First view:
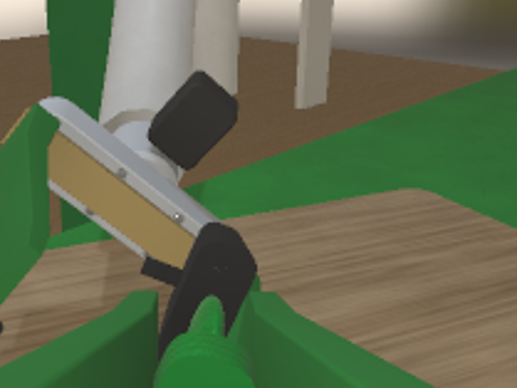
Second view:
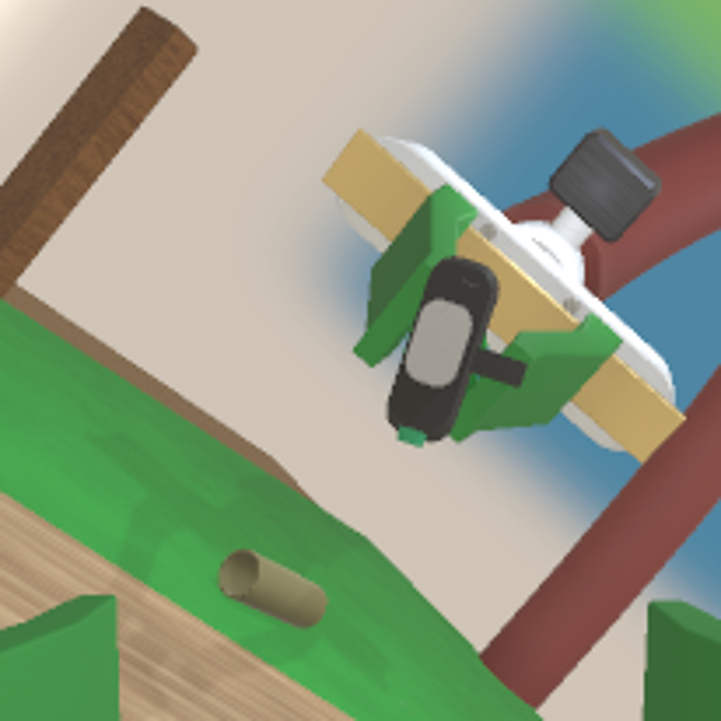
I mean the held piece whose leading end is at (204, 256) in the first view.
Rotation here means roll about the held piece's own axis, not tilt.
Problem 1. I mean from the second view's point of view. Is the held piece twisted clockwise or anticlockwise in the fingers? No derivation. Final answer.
anticlockwise
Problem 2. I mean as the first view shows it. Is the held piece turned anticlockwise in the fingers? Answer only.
no
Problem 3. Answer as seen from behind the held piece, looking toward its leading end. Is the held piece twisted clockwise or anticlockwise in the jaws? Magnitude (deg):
22.2° clockwise
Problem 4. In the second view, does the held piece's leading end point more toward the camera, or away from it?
toward
